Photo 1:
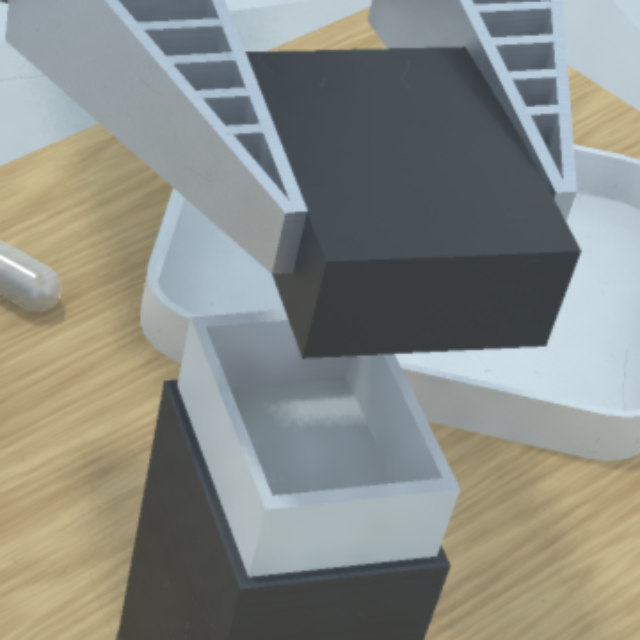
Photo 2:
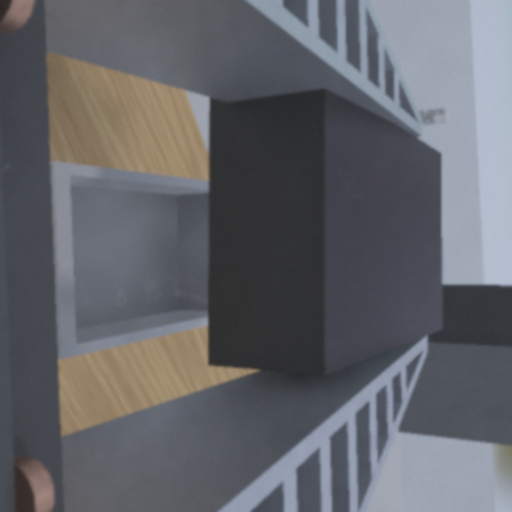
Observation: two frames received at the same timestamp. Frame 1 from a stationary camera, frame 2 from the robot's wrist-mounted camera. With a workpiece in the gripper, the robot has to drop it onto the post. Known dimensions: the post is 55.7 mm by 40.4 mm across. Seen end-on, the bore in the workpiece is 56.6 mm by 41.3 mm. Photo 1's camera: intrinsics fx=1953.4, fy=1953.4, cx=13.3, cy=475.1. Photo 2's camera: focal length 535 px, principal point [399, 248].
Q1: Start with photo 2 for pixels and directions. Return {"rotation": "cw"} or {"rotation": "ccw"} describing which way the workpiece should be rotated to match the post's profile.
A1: {"rotation": "ccw"}

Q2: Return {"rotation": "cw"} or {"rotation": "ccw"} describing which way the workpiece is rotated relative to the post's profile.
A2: {"rotation": "cw"}

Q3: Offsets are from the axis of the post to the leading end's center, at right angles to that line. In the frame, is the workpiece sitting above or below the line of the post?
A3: Above

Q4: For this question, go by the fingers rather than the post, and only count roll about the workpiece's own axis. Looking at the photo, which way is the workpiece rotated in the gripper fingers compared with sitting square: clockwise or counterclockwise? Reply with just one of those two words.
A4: clockwise

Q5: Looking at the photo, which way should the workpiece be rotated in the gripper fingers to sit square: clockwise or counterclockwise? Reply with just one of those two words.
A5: counterclockwise

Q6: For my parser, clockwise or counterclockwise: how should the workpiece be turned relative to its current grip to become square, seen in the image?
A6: counterclockwise
